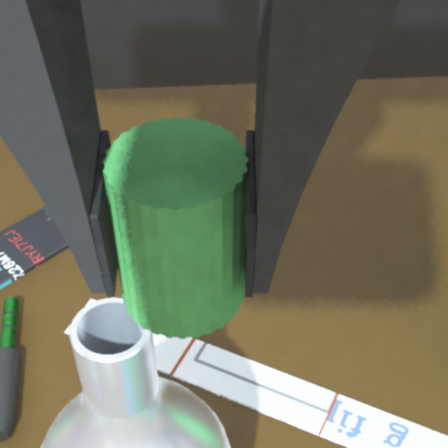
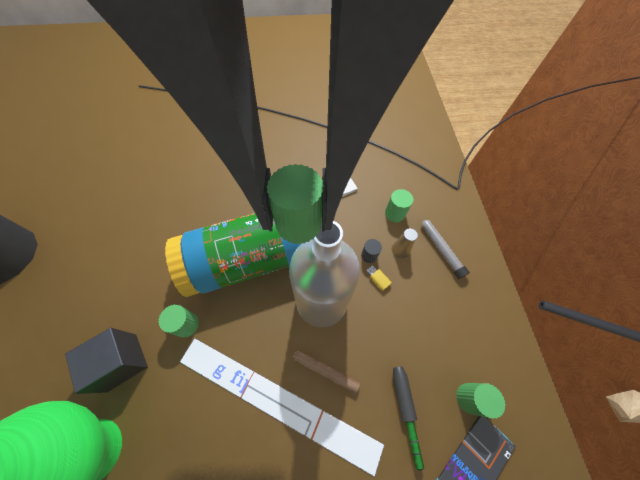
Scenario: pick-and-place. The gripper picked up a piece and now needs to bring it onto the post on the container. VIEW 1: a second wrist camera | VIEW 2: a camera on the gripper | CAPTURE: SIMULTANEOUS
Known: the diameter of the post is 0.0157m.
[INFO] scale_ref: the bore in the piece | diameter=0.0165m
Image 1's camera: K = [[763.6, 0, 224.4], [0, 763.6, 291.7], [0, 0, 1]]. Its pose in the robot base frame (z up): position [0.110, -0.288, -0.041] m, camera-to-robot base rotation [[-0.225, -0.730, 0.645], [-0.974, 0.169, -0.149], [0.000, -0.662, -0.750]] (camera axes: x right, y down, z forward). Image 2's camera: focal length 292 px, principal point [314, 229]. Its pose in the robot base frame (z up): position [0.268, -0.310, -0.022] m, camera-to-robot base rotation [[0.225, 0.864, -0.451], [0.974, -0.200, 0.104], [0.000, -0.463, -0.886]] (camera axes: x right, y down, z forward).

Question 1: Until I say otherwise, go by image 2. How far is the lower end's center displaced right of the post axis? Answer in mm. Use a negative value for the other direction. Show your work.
Lower end at [298, 223], post at [327, 232]
Gap along the axis ≈ 10.4 mm
Pushed straight on, it lands at [299, 233]
Its miss has a component of 28.1 px left
Scale that way ≈ 1.96 px/mm
Offset = 28.1 / 1.96 = 14.3 mm
Answer: -14.3
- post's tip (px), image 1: [110, 327]
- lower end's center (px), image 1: [183, 290]
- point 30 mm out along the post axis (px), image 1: [89, 210]
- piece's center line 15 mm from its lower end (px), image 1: [179, 230]
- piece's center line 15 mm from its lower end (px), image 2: [297, 206]
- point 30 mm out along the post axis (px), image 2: [330, 200]
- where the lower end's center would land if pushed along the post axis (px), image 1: [185, 327]

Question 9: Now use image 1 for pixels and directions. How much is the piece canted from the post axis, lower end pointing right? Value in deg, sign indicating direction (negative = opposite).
0
